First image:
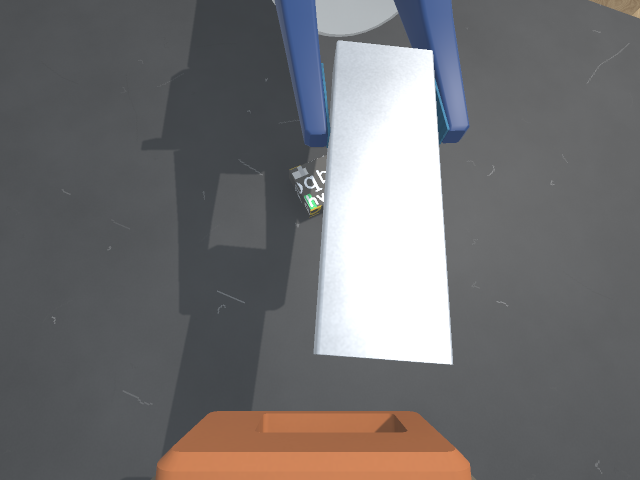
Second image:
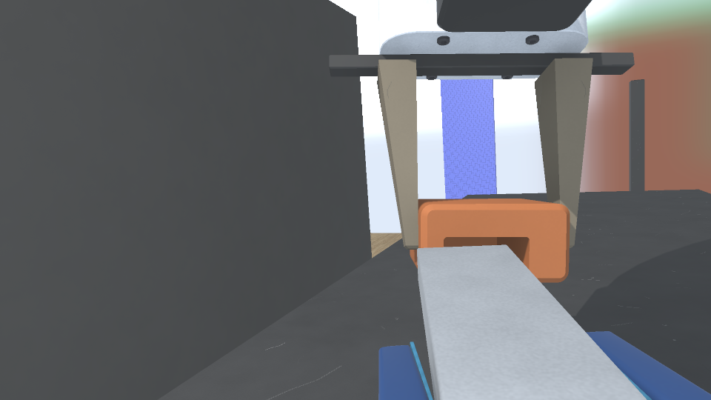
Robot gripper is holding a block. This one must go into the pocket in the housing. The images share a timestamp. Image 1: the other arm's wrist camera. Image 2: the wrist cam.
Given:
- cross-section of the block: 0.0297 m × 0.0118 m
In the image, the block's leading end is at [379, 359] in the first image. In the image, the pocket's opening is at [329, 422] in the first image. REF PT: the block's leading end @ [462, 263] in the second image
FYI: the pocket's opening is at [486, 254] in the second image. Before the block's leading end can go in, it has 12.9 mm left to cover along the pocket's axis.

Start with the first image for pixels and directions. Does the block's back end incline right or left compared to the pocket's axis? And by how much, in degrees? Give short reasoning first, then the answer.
Tip at [379, 359]
50 mm back along its center line: [380, 169]
If it were straight, that would be at [370, 158]
The difference has a component of 11.0 px right
At about 3.74 px/mm, that's 11.0 / 3.74 = 2.9 mm
Its back end leans asin(2.9 / 50) = 3° that way, so its tip points left
Answer: Right, 3 degrees
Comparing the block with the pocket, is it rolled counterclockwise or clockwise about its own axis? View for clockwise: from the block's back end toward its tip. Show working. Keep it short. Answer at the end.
Across its tip, its midline runs from [314, 354] to [442, 364]
Matched to the pocket, that would run from [314, 354] to [444, 364]
So it's rolled about 3° counterclockwise
Answer: Counterclockwise
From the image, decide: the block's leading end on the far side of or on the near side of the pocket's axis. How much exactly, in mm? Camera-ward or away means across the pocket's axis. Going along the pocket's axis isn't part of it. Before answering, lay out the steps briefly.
The first image: tip at [379, 359], pocket at [329, 422]
The second image: tip at [462, 263], pocket at [486, 254]
Let g be the gap along the axis, d the offset away from the first image's camera, and s the offset to the right in the first image
s ≈ 11.3 mm
In the first image it looks 12.8 mm out along the axis: 0.96 g + 0.27 d - 0.02 s = 12.8
In the second image it looks 6.8 mm across the axis (down is positive): 0.9 d + 0.43 s = 6.8
Solving: g = 13.0 mm, d = 2.2 mm
Answer: Far side, 2.2 mm
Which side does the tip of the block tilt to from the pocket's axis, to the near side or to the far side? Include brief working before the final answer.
If it were straight, the block would be seen about 83° from end-on
It's seen about 90° from end-on
Its back end leans 90 - 83 = 7° to the far side, so its tip points to the near side
Answer: Near side
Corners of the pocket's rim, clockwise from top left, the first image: [263, 413], [393, 413], [409, 432], [254, 432]
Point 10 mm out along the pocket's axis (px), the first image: [329, 373]
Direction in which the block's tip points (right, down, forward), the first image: [-0.07, 0.94, -0.33]
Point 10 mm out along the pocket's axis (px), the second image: [494, 259]
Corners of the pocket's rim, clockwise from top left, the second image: [443, 237], [529, 236], [528, 272], [443, 272]
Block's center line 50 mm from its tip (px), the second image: [493, 329]
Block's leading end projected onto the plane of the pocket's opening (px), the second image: [454, 256]
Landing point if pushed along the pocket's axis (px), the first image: [381, 421]
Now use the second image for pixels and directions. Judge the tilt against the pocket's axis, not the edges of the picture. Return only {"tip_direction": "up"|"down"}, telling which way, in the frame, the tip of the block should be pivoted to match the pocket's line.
{"tip_direction": "down"}
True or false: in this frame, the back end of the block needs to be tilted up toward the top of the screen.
True
